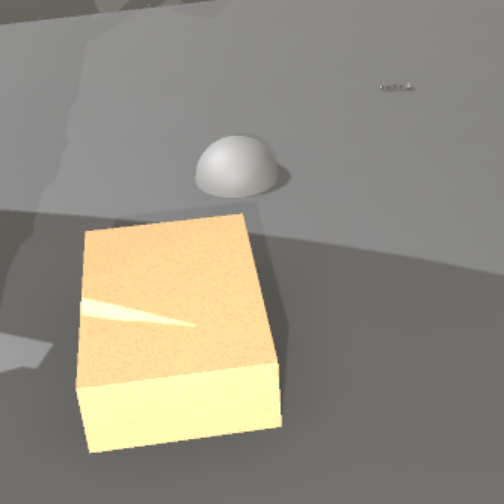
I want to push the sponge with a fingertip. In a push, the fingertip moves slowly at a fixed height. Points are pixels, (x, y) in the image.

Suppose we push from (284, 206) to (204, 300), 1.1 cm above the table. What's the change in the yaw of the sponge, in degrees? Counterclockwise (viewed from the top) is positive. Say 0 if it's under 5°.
0
